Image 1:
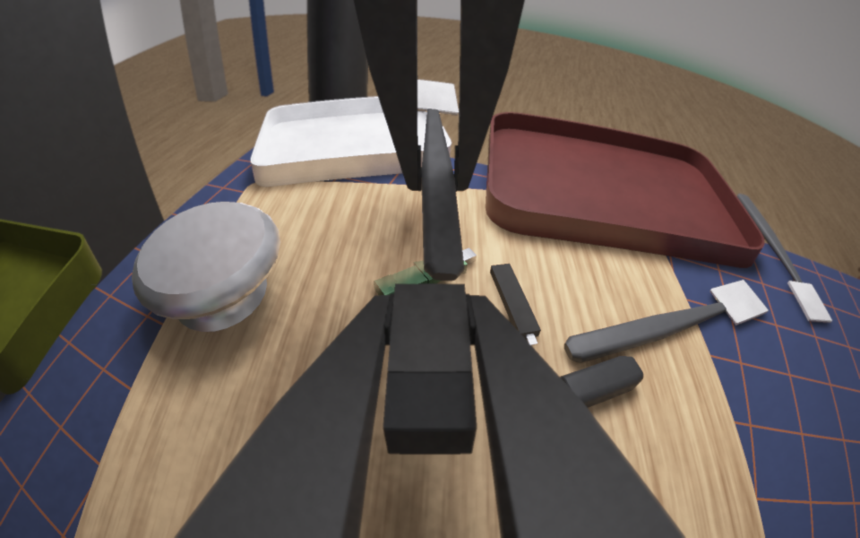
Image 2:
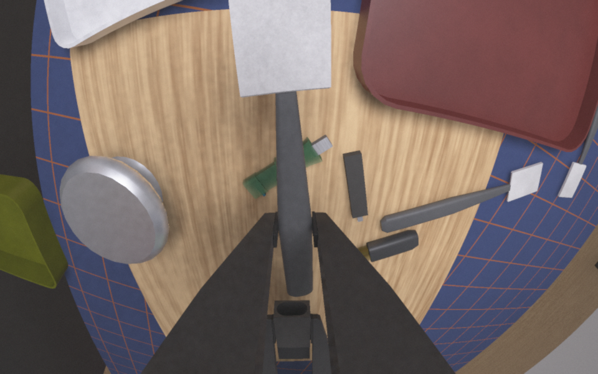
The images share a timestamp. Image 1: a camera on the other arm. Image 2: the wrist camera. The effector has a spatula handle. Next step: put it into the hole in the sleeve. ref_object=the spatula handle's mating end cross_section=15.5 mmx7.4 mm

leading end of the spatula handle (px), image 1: [444, 277]
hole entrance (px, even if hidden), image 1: [429, 299]
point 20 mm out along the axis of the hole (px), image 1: [429, 262]
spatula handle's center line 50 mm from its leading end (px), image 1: [438, 189]
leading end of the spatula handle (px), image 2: [300, 293]
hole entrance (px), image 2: [292, 308]
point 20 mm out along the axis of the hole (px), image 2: [290, 287]
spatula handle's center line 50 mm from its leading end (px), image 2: [296, 239]
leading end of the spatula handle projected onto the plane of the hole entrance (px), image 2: [300, 306]
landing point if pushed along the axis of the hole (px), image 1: [445, 302]
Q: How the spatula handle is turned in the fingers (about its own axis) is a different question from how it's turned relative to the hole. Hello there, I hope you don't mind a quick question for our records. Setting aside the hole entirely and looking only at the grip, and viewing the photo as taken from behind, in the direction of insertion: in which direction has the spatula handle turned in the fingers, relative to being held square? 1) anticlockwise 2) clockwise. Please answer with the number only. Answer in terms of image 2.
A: 1
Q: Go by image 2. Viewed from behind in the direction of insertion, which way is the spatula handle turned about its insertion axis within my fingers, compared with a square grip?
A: Anticlockwise
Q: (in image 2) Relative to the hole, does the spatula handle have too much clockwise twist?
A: No.
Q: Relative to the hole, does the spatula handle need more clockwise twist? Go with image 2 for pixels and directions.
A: Yes.
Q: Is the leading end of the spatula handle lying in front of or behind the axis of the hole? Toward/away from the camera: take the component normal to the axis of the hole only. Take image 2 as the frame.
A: behind
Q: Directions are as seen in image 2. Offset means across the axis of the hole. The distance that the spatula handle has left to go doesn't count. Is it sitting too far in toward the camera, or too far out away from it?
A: Too far out away from it
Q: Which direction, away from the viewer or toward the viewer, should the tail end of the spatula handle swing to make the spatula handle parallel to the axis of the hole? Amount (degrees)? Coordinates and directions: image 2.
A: away, 11°
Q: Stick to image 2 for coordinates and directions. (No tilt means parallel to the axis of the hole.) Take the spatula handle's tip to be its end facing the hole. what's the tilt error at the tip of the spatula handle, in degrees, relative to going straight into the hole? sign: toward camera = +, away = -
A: -11°
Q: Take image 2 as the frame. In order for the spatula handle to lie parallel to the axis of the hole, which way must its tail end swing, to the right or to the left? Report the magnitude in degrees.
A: right, 2°
